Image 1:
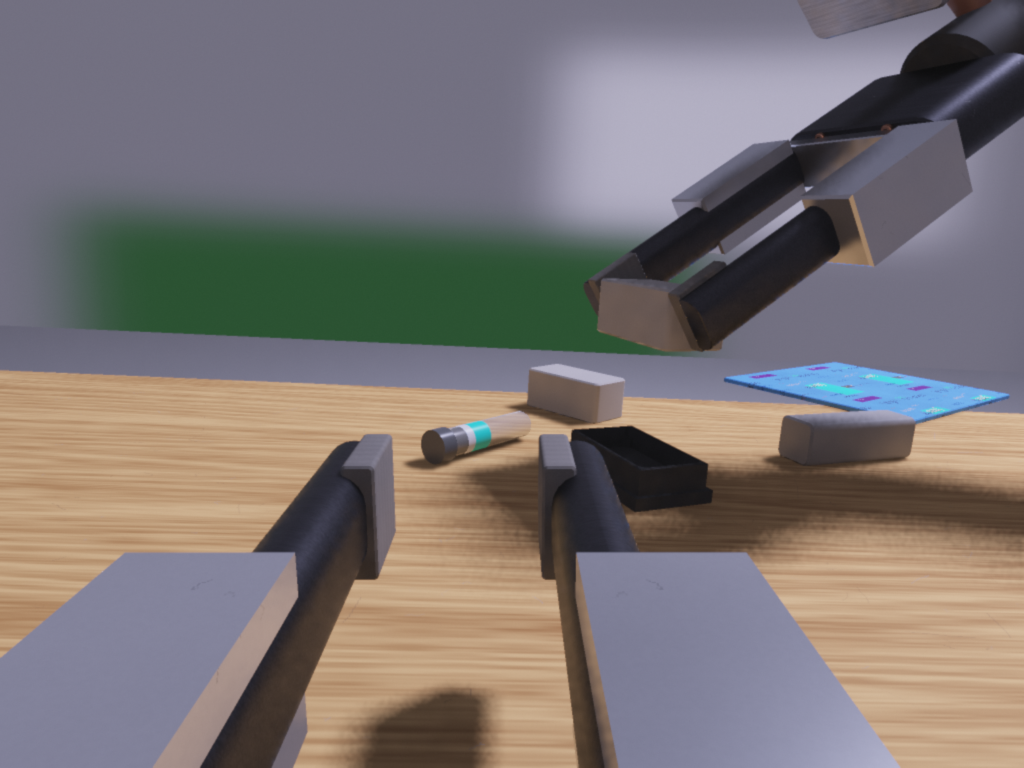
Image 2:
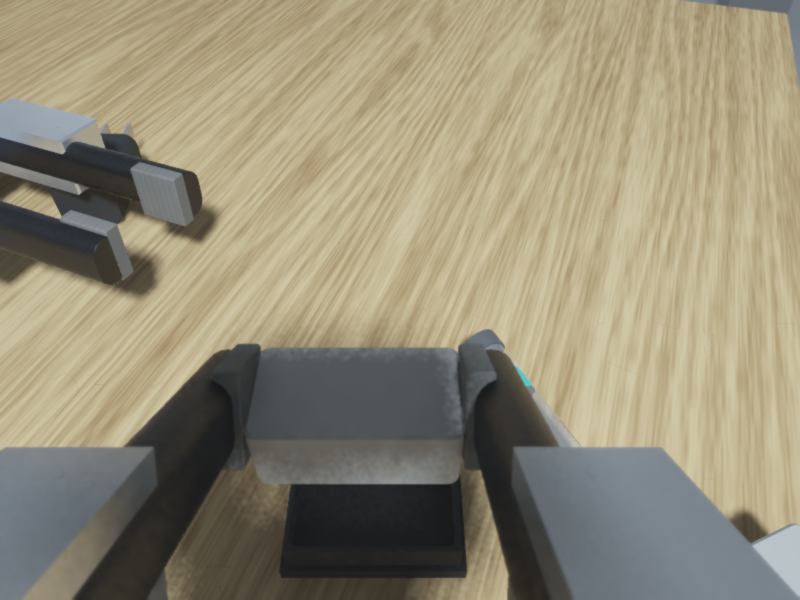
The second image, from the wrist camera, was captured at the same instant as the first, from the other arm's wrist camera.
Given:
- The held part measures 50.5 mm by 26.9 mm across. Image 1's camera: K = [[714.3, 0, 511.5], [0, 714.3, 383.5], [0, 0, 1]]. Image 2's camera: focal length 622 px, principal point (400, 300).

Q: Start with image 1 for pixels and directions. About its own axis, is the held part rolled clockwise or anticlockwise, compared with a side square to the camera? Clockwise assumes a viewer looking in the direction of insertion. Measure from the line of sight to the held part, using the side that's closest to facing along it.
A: anticlockwise
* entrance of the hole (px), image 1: (635, 445)
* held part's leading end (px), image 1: (655, 340)
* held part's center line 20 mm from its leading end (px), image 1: (660, 289)
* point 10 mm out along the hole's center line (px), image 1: (638, 421)
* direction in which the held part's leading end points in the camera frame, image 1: [-0.05, 0.98, 0.21]
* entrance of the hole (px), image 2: (373, 503)
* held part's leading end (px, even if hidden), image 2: (360, 438)
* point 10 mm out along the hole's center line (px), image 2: (372, 487)
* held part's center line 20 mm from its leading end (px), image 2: (356, 393)
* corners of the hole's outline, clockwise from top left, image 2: (297, 463), (452, 463), (457, 546), (287, 546)
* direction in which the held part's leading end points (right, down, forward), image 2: [0.00, 0.70, 0.72]
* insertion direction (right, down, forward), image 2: [0.00, 0.70, 0.72]
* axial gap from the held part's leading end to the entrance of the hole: 44 mm
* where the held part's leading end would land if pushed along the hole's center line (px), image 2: (366, 512)
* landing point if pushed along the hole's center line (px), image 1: (645, 446)
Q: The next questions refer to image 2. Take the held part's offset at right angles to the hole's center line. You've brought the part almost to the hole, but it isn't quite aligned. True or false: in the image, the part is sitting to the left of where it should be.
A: True
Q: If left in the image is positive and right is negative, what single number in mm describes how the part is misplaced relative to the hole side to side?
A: +2 mm
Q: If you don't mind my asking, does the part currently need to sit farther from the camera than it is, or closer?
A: farther
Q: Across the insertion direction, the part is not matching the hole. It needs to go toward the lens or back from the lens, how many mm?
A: Back from the lens, 3 mm.
